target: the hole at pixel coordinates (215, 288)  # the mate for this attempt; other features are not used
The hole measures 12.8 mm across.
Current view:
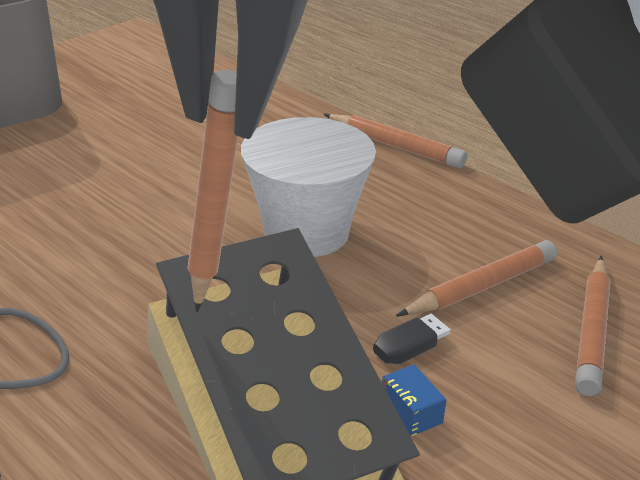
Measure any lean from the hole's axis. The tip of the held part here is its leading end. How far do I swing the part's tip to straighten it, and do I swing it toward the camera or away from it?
11°, away from the camera
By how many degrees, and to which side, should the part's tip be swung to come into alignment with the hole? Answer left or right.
3 degrees, right
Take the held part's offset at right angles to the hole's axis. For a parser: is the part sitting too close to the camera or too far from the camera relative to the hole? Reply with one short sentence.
It is too close to the camera.
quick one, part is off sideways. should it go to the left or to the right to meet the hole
to the right
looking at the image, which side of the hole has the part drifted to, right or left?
left
